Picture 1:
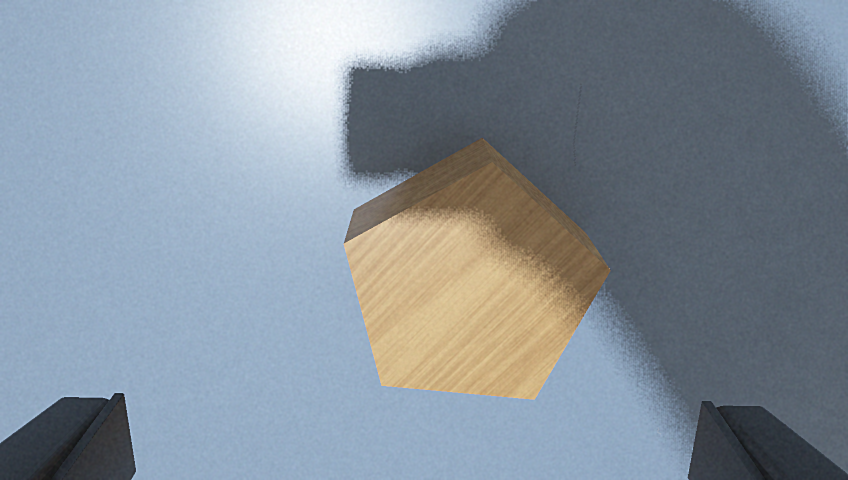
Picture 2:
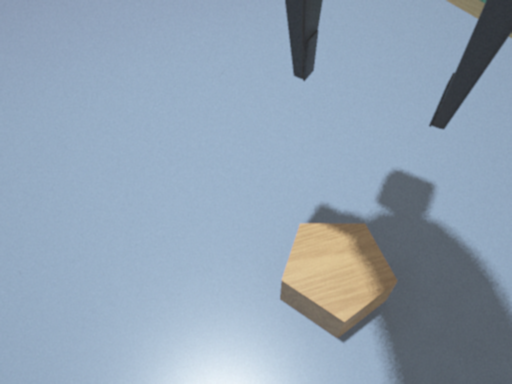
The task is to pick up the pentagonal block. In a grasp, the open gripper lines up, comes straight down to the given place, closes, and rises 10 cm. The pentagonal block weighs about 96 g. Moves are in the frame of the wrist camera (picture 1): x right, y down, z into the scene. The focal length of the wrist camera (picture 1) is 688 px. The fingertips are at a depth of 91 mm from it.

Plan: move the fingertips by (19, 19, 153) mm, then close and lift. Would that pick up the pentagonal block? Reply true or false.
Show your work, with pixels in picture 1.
Open fingertips: (370, 364) and (579, 367)
Their height above the table: 21 mm
Way in: clear.
The fingers overlap it by 14 mm from their tips.
Width at the pads: 55 mm
Once gripped, the pads press on it about 20° from head-on.
Weight: about 96 g
Center of mass: (468, 275), 34 mm horizontally from the middle of where it's gripped
The pads can hold that.
Answer: true
